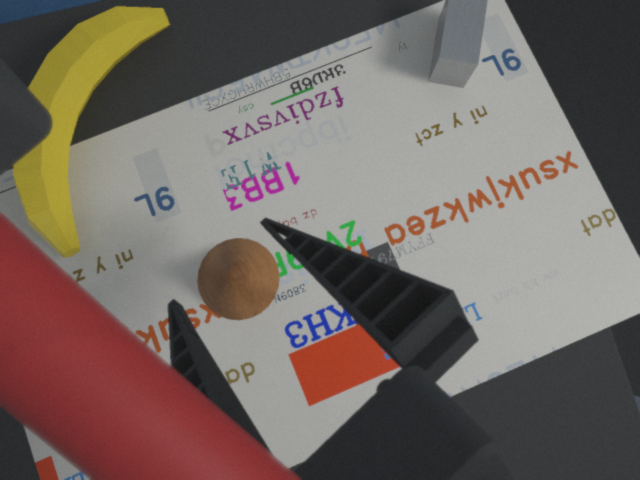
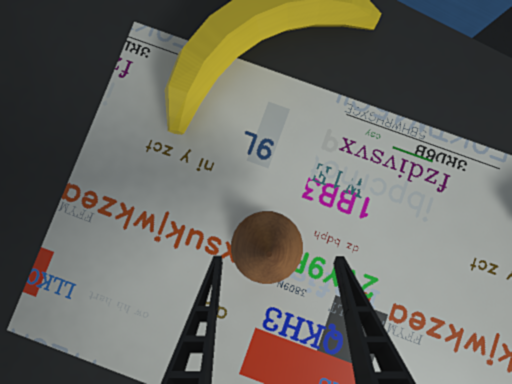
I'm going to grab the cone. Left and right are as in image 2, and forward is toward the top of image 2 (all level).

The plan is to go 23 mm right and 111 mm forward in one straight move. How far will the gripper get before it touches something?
All the way
